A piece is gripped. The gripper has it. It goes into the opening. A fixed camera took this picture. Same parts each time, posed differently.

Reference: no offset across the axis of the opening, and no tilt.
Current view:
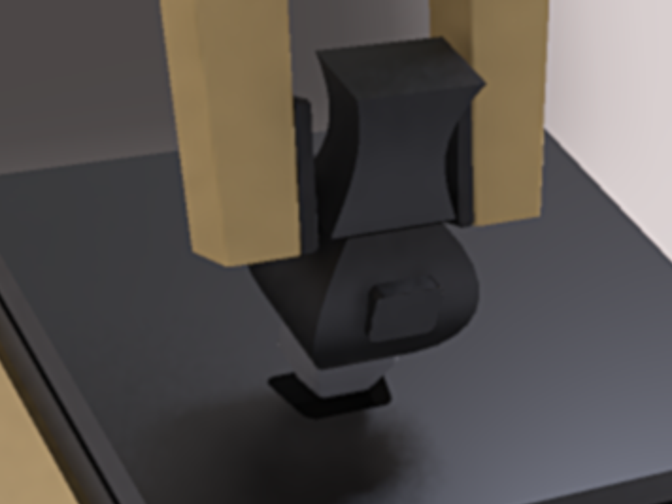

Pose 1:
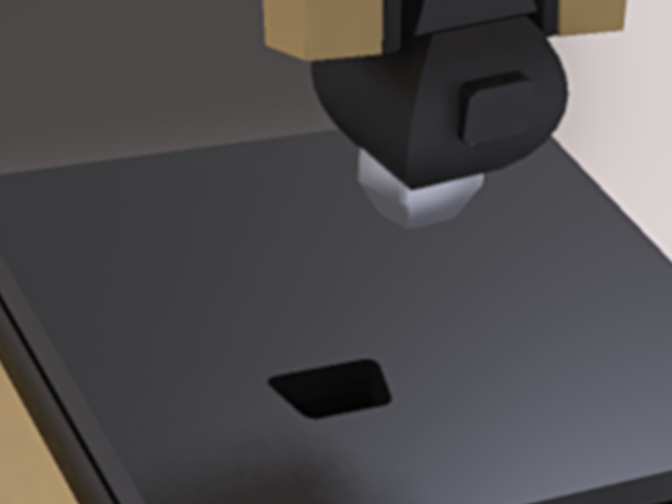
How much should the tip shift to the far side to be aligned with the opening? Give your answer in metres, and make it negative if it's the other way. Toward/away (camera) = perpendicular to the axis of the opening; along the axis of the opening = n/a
-0.0036

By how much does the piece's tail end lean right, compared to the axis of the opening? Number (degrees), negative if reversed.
-4.1

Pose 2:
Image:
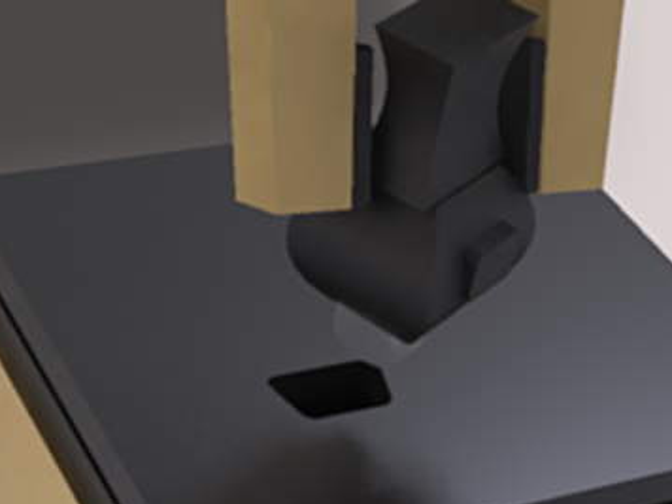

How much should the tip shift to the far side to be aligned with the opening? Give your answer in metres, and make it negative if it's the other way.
+0.0035

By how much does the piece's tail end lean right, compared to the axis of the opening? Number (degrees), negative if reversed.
-0.2

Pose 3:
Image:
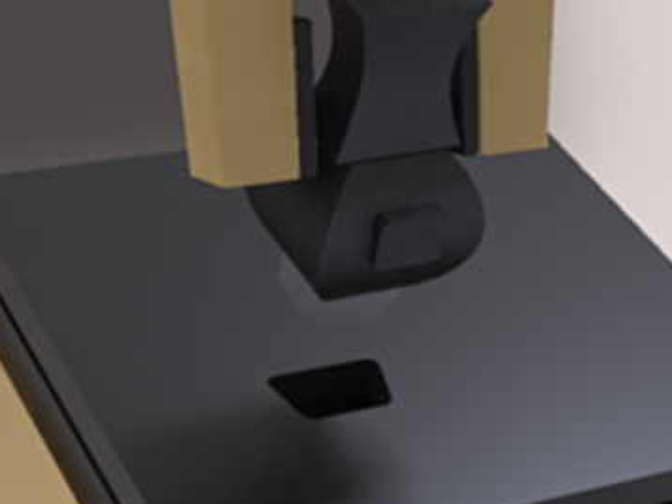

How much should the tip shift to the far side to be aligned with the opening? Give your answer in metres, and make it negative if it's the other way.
-0.0019

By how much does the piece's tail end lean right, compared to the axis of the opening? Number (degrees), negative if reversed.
+0.3
